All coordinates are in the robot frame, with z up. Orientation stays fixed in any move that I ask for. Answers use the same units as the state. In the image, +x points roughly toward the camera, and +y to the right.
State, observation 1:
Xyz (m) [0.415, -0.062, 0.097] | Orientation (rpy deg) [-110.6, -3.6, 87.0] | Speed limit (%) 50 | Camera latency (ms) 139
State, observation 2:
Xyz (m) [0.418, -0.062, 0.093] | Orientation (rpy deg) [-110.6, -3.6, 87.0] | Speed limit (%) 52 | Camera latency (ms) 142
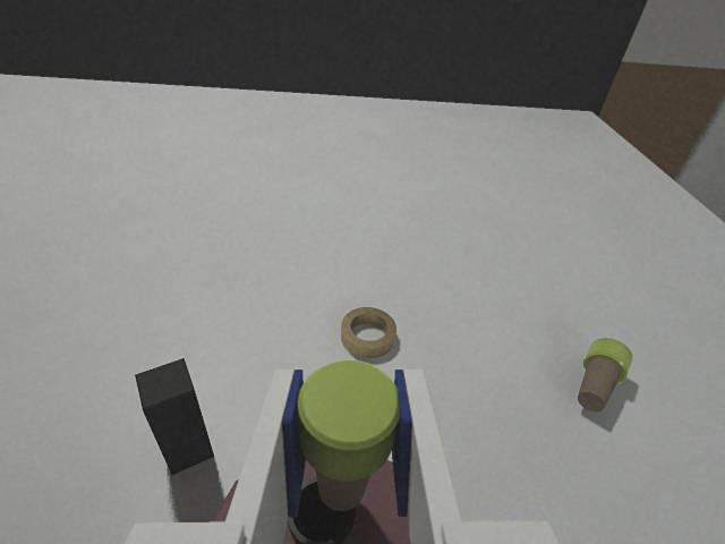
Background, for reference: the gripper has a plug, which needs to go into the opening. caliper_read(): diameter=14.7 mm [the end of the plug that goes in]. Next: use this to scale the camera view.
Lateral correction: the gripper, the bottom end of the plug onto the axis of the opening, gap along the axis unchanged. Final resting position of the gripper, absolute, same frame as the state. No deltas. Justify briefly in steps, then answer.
Now at [0.418, -0.062, 0.093]
Move by [0.003, -0.005, 0.000]
x: 0.418 + 0.003 = 0.421
y: -0.062 - 0.005 = -0.067
z: 0.093 + 0.000 = 0.093
Answer: [0.421, -0.067, 0.093]
